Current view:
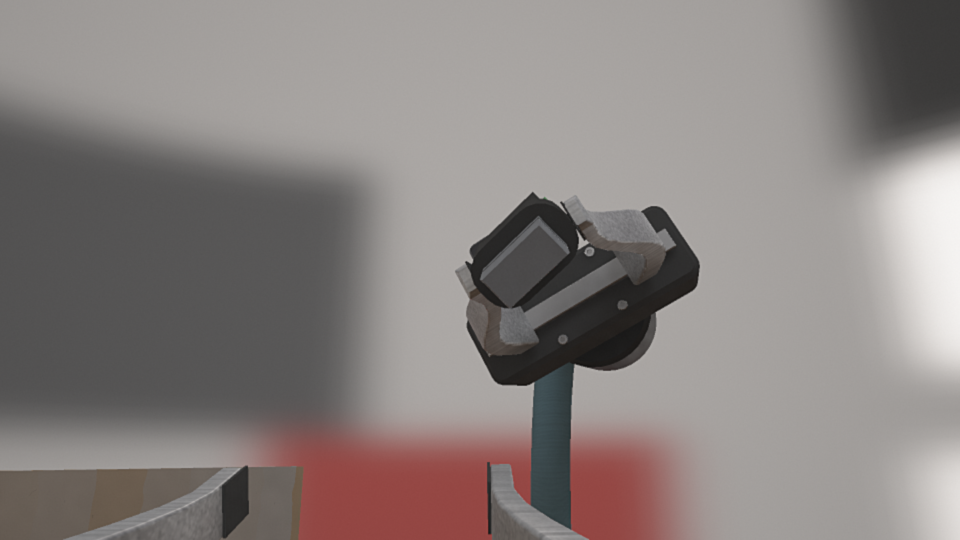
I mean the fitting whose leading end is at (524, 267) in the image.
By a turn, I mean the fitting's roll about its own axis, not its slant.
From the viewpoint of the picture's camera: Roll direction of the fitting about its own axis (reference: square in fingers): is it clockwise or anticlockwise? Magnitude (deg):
anticlockwise, 12°
